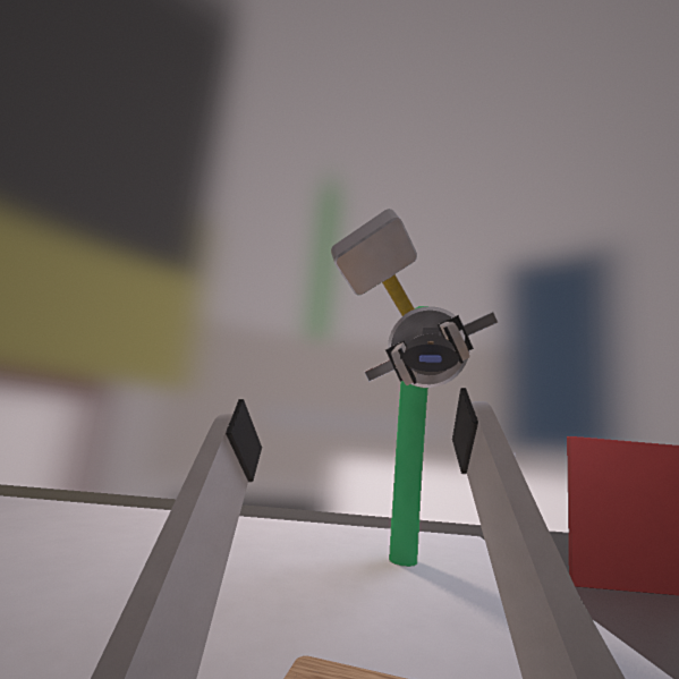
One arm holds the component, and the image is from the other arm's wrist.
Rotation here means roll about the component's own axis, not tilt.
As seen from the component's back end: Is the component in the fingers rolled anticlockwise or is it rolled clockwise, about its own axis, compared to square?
Anticlockwise

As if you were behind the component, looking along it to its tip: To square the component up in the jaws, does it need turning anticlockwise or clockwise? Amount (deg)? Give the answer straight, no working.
Clockwise, 27 degrees

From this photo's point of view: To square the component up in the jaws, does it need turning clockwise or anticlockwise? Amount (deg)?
Anticlockwise, 27 degrees

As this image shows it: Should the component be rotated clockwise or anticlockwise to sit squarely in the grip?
Anticlockwise
